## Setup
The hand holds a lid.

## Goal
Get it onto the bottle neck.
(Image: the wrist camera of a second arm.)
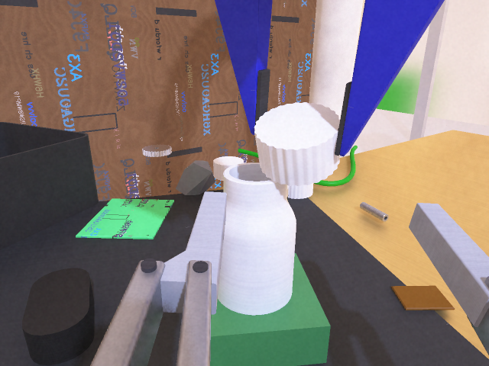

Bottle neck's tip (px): (255, 172)
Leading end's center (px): (298, 159)
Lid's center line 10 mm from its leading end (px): (297, 142)
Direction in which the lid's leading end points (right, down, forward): [0.15, 0.74, 0.65]
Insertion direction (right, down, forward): [0.00, 0.93, 0.36]
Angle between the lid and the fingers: 18.7 deg
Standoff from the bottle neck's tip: 7.1 mm
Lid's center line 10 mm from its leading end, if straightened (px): (300, 138)
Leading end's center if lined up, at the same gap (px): (255, 157)
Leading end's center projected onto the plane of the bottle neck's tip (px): (298, 173)
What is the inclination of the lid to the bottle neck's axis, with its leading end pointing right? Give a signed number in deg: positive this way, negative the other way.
7.1
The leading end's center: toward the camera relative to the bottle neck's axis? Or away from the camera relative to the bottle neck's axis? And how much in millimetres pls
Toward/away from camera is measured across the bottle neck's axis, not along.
0.4 mm toward
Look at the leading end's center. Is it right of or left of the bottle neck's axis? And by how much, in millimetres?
20.2 mm right
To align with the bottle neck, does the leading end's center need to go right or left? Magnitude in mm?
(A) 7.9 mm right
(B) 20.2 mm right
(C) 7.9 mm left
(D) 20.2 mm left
D
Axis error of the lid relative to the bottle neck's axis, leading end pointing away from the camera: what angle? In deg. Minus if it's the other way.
21.4
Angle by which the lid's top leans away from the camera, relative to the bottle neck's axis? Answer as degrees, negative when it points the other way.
-21.4
